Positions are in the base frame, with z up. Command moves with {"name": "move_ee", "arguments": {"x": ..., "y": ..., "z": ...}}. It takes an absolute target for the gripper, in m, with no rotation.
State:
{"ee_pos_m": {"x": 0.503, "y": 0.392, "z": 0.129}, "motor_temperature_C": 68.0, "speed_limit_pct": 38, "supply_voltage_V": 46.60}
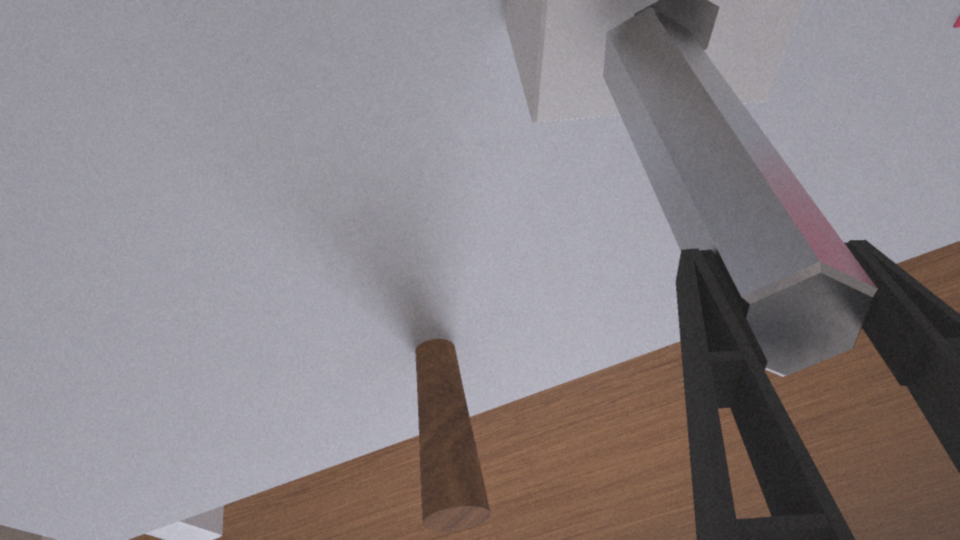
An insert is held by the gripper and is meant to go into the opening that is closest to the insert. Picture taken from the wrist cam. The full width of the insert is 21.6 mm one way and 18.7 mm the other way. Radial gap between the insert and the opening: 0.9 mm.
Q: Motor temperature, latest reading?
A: 68.0 C
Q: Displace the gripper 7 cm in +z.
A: {"name": "move_ee", "arguments": {"x": 0.503, "y": 0.392, "z": 0.199}}
